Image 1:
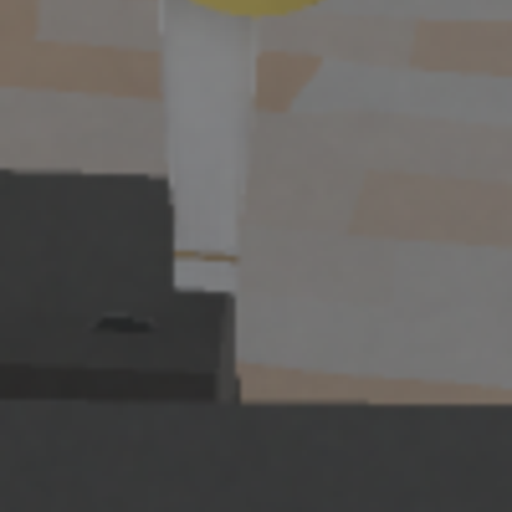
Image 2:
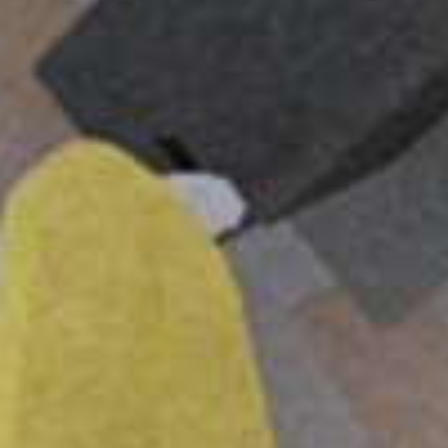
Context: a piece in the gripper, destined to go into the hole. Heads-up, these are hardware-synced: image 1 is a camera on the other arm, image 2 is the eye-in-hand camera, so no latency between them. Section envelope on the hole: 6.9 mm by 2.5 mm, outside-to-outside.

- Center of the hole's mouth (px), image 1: (125, 323)
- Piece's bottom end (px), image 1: (207, 286)
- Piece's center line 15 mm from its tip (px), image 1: (208, 136)
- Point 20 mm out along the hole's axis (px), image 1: (122, 130)
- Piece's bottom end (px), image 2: (228, 197)
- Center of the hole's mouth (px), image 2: (178, 155)
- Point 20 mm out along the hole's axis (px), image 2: (88, 186)
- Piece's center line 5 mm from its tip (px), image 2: (211, 203)
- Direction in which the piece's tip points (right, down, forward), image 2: [0.40, -0.12, 0.91]
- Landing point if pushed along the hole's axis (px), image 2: (239, 192)
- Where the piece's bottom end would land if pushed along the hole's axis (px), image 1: (207, 311)

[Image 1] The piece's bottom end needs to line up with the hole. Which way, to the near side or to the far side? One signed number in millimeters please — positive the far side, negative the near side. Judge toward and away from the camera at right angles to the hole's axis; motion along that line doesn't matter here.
-2

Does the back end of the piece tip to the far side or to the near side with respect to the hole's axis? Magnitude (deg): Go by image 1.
Far side, 4.5 degrees

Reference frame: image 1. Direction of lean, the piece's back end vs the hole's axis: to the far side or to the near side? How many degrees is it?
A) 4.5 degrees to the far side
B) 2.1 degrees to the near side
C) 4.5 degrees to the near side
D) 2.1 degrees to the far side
A

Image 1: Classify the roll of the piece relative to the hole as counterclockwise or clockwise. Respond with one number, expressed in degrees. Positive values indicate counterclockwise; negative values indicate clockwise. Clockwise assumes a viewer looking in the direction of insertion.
-6.2

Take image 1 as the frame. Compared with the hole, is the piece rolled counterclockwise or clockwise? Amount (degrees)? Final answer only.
Clockwise, 6.2 degrees

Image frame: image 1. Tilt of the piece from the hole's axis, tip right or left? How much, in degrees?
Left, 0.4 degrees

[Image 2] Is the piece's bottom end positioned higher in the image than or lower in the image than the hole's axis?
Lower

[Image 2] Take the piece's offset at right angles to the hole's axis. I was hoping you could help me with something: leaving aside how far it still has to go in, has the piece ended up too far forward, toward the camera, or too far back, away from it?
forward

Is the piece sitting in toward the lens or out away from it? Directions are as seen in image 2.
in
